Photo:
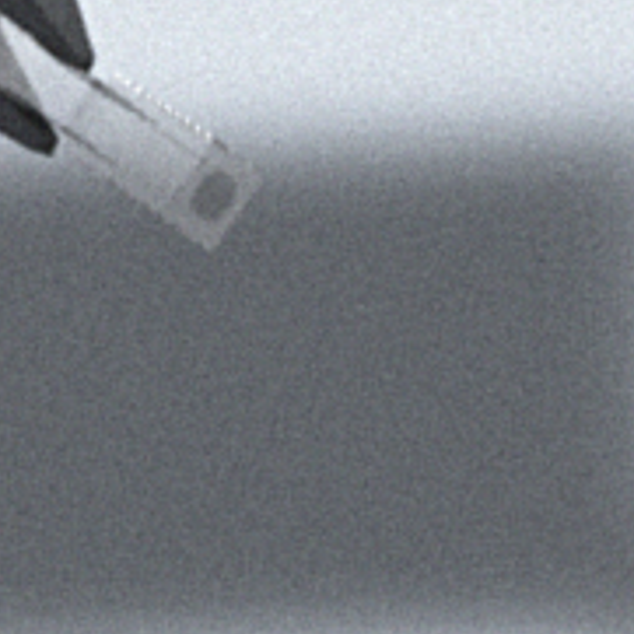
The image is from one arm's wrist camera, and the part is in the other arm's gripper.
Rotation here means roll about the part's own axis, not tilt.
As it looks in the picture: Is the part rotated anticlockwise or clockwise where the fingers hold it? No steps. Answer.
Clockwise
